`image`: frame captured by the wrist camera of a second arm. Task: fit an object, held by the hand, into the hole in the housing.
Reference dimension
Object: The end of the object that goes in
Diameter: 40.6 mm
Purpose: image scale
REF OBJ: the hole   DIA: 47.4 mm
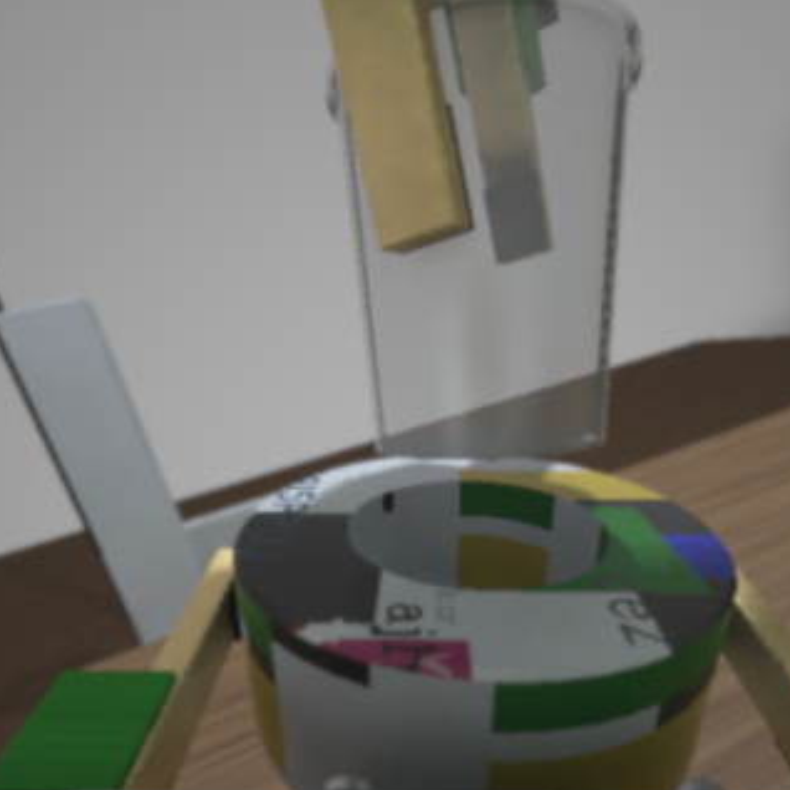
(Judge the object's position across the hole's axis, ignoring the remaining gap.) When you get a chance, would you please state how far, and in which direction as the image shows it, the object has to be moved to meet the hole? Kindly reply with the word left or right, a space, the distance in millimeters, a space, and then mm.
left 1 mm
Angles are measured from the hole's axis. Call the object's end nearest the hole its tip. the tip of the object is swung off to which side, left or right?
right
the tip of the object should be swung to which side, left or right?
left
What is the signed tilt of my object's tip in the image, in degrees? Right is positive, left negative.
4.4°
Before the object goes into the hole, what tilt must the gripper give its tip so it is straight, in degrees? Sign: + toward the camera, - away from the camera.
-9.5°
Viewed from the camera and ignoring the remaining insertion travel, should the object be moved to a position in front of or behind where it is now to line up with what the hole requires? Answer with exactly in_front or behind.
in_front
